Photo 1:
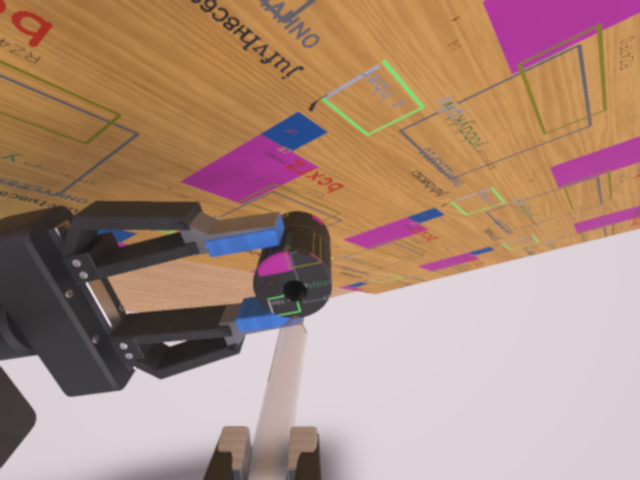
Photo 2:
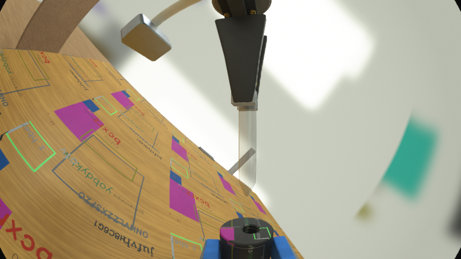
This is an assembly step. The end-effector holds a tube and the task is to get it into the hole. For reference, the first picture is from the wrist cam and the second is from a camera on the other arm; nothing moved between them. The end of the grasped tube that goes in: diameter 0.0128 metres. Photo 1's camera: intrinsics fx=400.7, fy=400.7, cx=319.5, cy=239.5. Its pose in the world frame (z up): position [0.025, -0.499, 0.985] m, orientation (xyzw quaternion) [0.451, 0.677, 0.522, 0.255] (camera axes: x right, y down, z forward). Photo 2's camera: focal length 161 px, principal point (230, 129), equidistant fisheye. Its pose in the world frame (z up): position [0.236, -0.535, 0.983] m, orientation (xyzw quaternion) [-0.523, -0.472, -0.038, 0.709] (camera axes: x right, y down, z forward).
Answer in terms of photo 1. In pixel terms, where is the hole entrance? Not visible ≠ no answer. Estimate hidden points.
(294, 291)
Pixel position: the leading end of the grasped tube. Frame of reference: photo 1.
(296, 318)
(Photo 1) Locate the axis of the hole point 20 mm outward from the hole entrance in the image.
(291, 314)
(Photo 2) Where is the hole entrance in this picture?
(250, 228)
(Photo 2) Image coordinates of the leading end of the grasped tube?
(246, 195)
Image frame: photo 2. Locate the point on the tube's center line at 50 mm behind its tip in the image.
(247, 130)
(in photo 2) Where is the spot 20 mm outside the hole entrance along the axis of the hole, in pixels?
(251, 207)
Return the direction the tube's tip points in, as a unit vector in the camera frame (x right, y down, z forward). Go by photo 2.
[0.01, 1.00, 0.01]
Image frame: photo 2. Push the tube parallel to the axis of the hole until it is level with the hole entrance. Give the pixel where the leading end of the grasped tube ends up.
(245, 226)
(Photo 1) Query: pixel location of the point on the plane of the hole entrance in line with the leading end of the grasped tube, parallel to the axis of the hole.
(299, 285)
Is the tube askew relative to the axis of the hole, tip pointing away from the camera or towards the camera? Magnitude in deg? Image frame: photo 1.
towards, 1°
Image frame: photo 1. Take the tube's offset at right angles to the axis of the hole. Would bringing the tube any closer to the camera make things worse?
Yes
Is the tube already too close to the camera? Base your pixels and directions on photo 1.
Yes
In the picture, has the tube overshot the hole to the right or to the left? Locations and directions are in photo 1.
It has overshot to the right.
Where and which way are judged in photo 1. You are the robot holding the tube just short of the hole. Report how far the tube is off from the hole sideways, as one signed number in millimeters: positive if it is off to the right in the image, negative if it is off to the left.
+2.3 mm
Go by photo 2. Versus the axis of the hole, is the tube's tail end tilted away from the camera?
no
